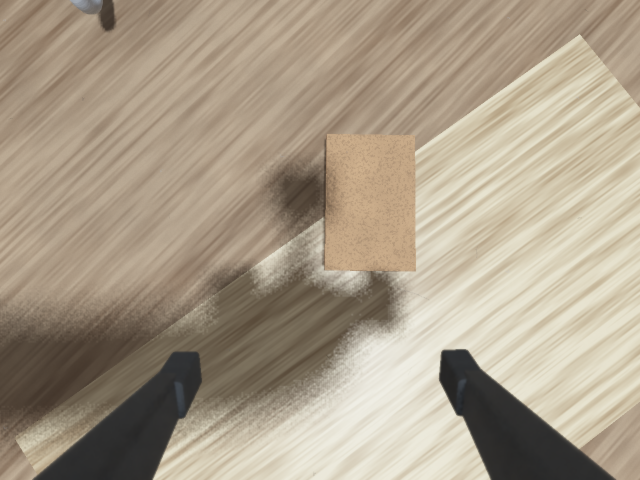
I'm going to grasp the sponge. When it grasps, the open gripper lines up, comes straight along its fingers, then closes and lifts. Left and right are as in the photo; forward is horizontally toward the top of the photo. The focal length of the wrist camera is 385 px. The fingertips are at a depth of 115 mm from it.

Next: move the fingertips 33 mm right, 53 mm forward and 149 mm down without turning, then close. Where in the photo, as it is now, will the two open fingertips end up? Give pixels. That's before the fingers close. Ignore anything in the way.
(316, 236) and (418, 235)

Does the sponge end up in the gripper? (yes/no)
yes
